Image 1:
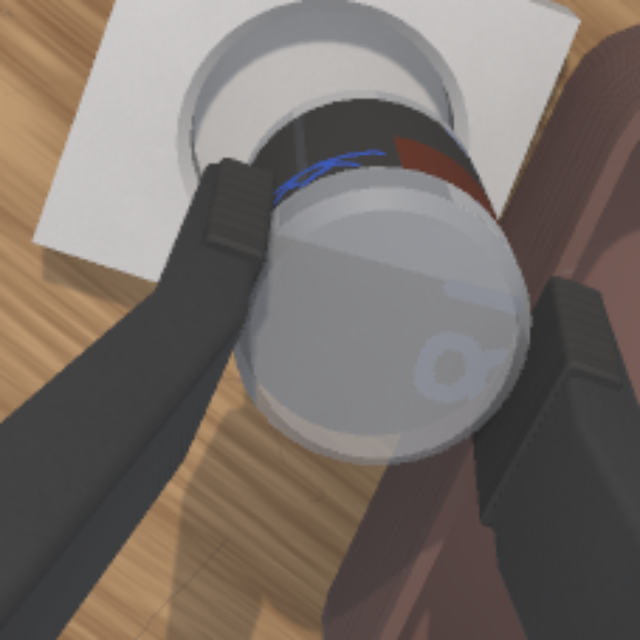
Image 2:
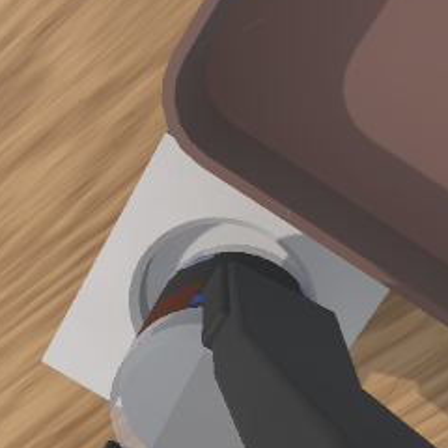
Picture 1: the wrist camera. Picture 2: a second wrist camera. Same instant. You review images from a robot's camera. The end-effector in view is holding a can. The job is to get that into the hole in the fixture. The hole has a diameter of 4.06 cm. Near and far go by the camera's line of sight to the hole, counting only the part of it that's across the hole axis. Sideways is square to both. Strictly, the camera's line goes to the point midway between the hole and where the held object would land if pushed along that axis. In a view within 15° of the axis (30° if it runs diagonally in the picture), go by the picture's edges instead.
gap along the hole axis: 12.3 mm
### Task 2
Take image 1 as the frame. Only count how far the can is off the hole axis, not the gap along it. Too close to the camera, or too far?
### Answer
Too far.
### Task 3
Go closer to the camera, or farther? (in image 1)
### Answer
Closer.
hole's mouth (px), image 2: [221, 309]
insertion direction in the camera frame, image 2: [0.17, -0.31, 0.93]
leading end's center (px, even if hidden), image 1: [358, 201]
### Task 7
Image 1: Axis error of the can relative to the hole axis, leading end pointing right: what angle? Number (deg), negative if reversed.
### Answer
0
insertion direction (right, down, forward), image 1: [-0.08, -0.23, 0.97]
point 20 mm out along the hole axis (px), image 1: [330, 183]
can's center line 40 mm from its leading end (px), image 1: [379, 314]
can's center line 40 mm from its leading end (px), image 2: [210, 403]
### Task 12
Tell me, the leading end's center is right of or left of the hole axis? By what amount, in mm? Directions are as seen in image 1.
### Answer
right, 3.5 mm
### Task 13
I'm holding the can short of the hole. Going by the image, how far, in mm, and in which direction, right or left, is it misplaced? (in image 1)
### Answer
3.5 mm, right
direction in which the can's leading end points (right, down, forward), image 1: [-0.08, -0.25, 0.97]
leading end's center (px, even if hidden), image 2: [239, 316]
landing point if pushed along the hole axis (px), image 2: [247, 296]
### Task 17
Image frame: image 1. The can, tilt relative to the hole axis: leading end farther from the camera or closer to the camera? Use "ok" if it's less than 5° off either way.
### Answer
ok
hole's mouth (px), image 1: [324, 143]
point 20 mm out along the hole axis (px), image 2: [206, 344]
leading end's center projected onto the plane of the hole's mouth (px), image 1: [353, 176]
